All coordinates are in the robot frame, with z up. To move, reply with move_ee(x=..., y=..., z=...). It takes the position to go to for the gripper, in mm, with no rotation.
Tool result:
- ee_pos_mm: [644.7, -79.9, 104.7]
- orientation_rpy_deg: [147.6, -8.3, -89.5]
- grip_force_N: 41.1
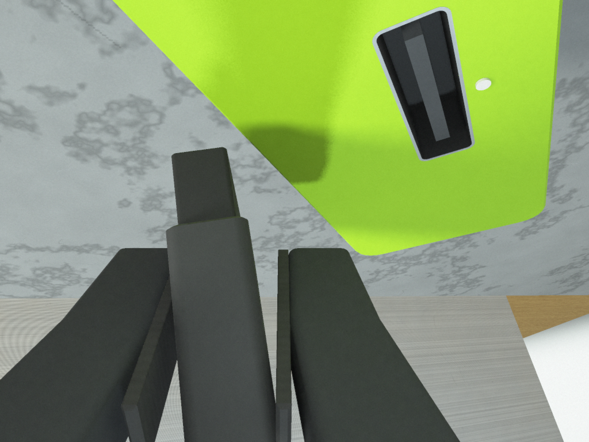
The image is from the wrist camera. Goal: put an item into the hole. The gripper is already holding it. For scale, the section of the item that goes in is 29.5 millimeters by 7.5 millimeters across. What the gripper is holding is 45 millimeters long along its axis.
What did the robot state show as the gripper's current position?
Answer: [644.7, -79.9, 104.7]
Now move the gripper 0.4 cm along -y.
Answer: move_ee(x=644.7, y=-83.9, z=104.7)
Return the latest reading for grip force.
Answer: 41.1 N
